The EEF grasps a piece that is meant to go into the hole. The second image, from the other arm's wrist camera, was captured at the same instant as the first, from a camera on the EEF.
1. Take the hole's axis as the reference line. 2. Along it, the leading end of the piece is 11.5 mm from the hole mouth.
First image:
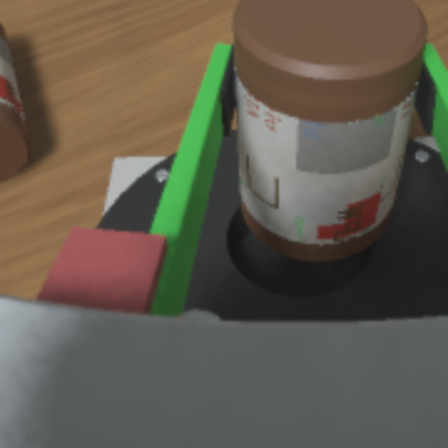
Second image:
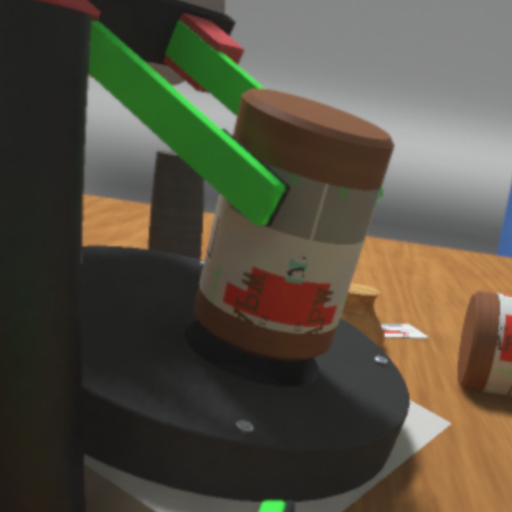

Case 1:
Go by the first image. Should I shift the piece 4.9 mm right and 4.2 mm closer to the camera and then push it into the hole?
Not yet. That move goes the wrong way. Swing the piece's back end 3 degrees left, pivoting on its leading end. Move the piece 4.9 mm left and 4.2 mm closer to the camera. Then slide it straight in.
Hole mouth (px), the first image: (301,234)
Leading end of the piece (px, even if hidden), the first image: (316,203)
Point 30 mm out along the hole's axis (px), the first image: (299,174)
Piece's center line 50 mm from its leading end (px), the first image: (325,85)
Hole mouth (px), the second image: (253,350)
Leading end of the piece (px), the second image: (262,329)
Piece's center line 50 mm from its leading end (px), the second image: (301,188)
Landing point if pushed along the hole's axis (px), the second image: (253,358)
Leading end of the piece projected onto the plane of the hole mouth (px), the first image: (315,225)
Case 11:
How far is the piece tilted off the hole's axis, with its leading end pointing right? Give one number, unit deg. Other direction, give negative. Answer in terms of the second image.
3
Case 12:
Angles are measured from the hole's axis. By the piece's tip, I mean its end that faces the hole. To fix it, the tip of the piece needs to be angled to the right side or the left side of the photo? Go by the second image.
It needs to be angled to the left side.
